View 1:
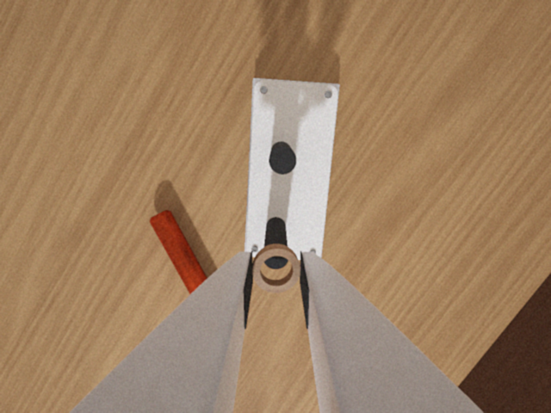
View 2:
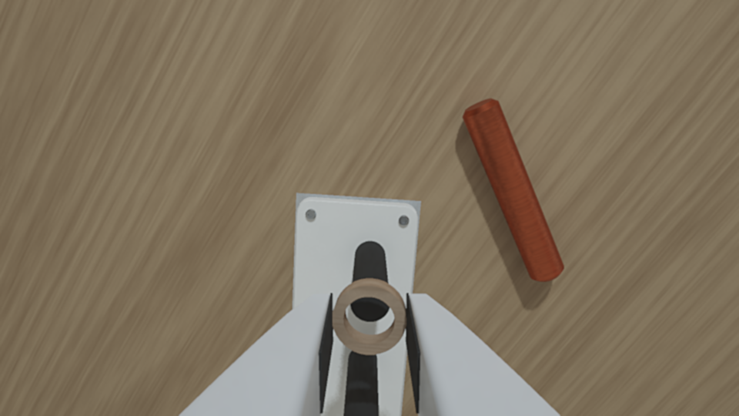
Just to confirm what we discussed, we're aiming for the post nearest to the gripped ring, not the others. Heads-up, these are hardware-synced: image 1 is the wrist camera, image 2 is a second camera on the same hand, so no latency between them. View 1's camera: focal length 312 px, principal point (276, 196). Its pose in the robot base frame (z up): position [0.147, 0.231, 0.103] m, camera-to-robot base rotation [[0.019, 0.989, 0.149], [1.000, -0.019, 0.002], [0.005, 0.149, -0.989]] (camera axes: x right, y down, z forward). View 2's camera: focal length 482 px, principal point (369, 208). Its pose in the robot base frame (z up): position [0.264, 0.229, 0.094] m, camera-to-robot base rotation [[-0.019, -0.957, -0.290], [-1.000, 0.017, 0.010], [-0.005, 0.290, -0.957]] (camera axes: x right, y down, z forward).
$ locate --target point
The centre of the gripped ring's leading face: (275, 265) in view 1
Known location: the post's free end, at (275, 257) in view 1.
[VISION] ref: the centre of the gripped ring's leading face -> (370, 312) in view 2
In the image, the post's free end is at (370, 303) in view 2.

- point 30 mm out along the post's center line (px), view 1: (275, 291)
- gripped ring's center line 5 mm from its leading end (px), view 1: (276, 270)
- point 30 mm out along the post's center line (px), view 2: (370, 356)
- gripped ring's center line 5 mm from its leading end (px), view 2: (369, 319)
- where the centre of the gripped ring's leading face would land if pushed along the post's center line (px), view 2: (370, 301)
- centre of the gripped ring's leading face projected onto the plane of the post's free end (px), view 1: (275, 258)
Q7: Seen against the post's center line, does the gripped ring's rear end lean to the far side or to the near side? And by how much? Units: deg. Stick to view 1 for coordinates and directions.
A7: 0°
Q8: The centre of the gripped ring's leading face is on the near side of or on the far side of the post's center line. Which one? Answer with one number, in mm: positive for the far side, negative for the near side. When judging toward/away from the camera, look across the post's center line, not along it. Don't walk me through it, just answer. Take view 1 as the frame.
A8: 0.6
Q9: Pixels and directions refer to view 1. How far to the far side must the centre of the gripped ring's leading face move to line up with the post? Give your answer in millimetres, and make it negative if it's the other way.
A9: -0.6
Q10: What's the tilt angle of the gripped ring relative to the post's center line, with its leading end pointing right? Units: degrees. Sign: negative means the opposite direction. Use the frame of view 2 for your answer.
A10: 4
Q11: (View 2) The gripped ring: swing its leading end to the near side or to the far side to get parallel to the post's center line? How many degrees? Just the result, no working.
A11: 0°
